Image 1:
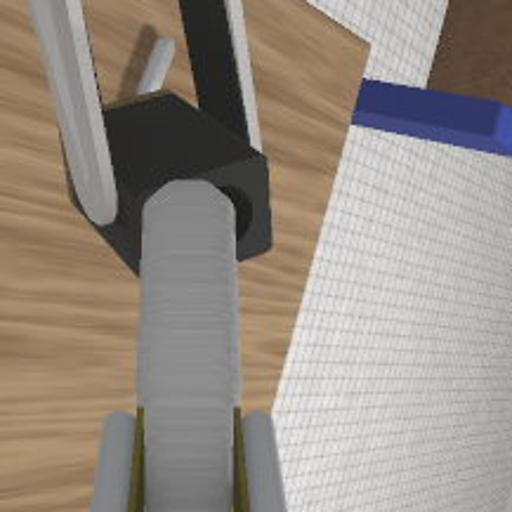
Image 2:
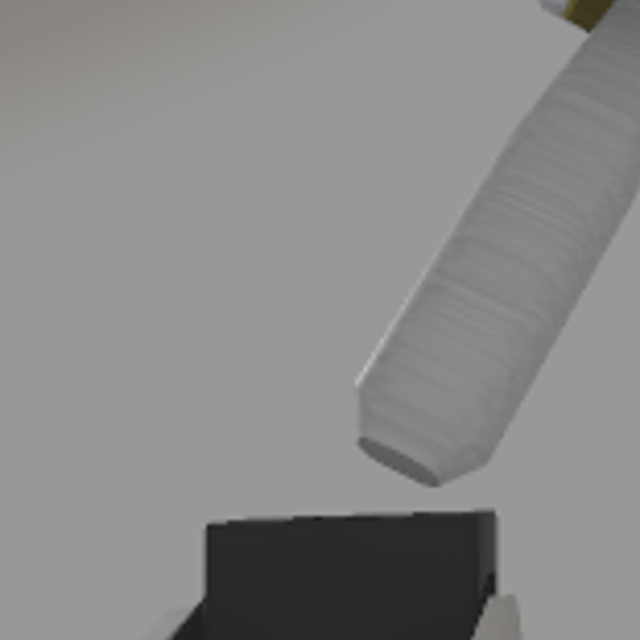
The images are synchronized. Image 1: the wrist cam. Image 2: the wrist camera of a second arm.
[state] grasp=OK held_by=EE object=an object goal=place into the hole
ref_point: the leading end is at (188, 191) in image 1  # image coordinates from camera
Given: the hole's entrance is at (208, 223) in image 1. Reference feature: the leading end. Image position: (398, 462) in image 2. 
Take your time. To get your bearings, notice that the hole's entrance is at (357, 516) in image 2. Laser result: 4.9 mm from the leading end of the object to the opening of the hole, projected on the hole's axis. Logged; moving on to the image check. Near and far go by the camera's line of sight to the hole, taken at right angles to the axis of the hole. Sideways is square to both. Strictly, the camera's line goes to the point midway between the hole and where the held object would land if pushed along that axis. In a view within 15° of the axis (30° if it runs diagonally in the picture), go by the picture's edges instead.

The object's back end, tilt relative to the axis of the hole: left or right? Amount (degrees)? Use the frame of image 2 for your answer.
right, 30°
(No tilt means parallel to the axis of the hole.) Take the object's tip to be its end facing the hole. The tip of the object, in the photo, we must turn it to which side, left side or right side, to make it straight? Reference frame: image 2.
right
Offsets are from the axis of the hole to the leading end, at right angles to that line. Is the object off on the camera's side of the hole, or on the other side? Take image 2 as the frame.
the camera's side
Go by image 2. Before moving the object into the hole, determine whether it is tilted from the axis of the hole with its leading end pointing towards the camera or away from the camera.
towards
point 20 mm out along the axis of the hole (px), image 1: (267, 276)
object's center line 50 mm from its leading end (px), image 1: (188, 486)
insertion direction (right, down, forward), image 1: [-0.45, -0.33, 0.83]
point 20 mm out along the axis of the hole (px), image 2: (359, 309)
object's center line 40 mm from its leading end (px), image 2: (591, 132)
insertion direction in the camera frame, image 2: [0.03, 0.97, -0.24]
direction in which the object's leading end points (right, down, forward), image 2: [-0.42, 0.73, -0.54]
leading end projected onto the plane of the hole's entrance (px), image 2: (398, 517)
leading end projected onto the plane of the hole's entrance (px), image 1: (175, 180)
